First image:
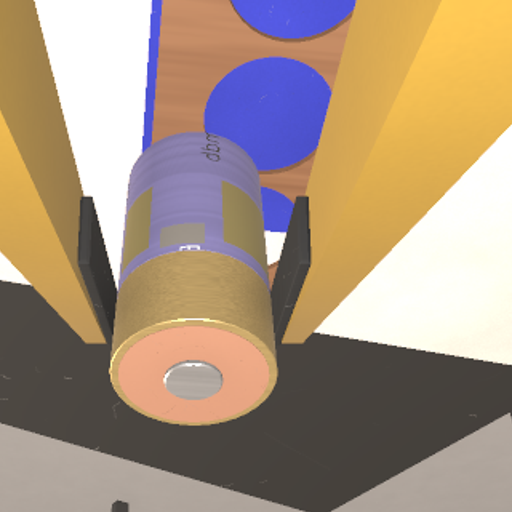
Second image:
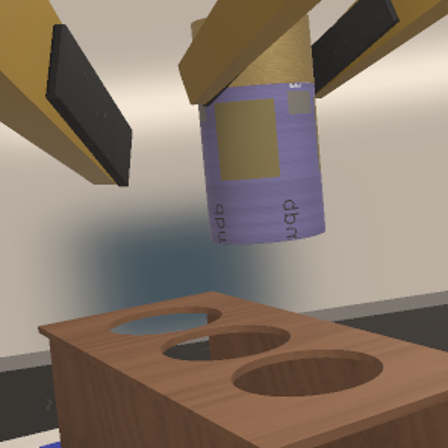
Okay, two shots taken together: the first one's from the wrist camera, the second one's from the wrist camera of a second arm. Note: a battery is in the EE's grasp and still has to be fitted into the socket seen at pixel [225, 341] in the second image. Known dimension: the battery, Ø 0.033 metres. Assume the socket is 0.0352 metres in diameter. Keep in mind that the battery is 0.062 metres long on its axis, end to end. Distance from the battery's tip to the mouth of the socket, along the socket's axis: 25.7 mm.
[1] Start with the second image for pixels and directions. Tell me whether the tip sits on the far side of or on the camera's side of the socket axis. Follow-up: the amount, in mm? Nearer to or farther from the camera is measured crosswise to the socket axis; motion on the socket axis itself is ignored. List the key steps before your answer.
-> The second image: tip at (268, 235), socket at (225, 341)
The first image: tip at (194, 189), socket at (269, 119)
Let g be the gap along the axis, d the offset away from the second image's camera, and s the offset to the right in the second image
s ≈ 14.3 mm
In the second image it looks 28.4 mm out along the axis: 0.97 g + 0.25 d - 0.01 s = 28.4
In the first image it looks -20.4 mm across the axis (right is positive): -0.72 d - 0.7 s = -20.4
Solving: g = 25.7 mm, d = 14.4 mm
So: 14.4 mm to the far side
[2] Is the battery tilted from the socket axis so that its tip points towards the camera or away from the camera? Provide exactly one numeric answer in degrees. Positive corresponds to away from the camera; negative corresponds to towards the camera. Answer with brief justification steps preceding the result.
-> If it were straight, the battery would be seen about 83° from end-on
It's seen about 83° from end-on
Its tail end leans 83 - 83 = 0°
So: 0
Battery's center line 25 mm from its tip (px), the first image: (193, 255)
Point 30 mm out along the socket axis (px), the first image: (276, 187)
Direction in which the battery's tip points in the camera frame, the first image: [0.02, -0.76, 0.65]
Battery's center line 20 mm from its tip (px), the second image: (262, 166)
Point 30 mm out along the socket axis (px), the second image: (215, 231)
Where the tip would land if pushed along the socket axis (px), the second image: (275, 323)
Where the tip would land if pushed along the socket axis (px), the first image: (194, 131)
